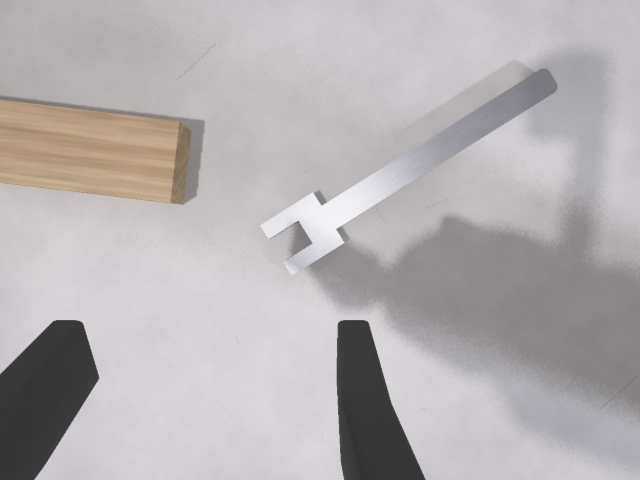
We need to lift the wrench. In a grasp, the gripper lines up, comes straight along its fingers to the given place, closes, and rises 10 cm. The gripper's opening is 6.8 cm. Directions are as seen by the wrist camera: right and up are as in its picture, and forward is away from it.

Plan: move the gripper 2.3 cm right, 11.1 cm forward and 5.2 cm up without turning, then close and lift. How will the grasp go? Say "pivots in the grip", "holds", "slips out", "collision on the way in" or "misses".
misses

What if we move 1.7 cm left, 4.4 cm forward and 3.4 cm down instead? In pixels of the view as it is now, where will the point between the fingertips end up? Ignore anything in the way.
(198, 412)

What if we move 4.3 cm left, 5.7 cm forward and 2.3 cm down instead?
(142, 372)
